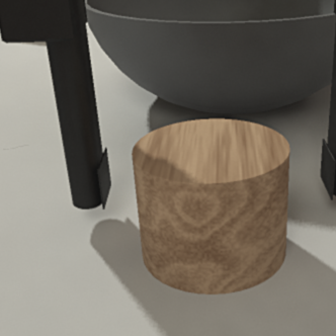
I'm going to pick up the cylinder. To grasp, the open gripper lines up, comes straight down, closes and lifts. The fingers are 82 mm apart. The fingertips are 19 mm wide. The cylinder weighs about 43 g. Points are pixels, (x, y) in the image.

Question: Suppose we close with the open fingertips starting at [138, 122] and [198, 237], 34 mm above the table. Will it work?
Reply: Yes.
